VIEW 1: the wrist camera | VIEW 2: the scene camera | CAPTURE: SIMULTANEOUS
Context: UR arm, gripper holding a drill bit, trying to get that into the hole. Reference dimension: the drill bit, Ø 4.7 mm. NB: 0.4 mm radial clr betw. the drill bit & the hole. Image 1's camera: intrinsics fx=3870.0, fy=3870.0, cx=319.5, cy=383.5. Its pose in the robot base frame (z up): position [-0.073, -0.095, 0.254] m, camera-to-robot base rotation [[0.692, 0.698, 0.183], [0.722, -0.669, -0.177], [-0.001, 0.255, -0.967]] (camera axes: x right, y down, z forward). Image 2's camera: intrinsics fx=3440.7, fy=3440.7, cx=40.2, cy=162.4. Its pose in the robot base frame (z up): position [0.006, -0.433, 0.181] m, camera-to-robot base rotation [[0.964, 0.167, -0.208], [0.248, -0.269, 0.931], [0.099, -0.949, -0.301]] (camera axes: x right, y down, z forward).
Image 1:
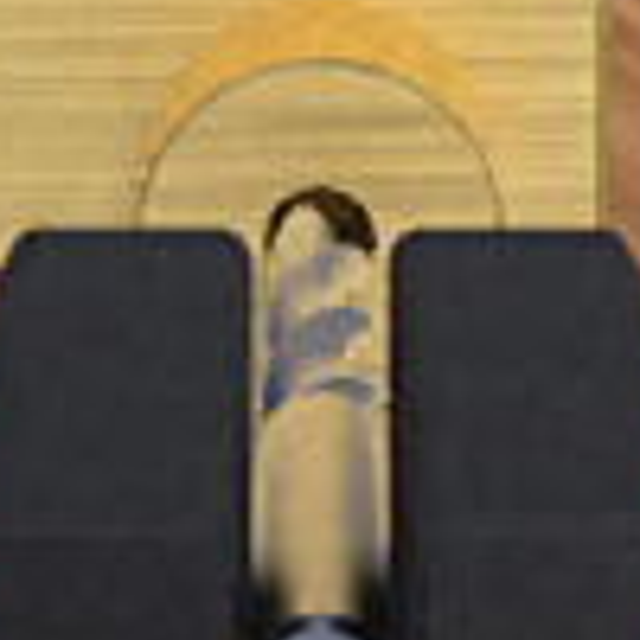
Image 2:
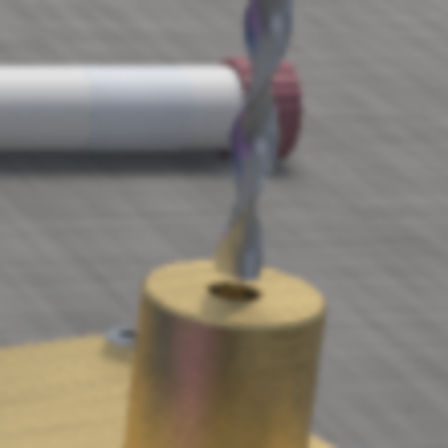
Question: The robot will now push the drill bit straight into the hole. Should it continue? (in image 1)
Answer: Yes. It's lined up and straight, so push it straight in.
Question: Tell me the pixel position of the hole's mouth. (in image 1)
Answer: (319, 242)
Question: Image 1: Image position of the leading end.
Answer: (319, 250)
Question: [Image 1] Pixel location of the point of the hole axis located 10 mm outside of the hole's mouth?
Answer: (319, 290)
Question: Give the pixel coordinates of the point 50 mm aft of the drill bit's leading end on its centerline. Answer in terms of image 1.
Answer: (319, 563)
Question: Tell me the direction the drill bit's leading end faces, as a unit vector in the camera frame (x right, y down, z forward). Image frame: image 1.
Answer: [0.00, -0.25, 0.97]
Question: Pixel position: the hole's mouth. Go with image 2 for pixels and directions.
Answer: (234, 291)
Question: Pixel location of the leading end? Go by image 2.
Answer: (236, 275)
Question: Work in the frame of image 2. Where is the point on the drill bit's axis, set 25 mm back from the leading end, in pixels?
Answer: (267, 25)
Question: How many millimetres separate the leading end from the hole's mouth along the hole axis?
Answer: 2 mm
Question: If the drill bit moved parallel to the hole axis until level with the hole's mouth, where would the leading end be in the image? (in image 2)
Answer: (234, 291)
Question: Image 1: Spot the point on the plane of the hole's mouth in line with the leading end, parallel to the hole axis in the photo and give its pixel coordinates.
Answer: (320, 242)
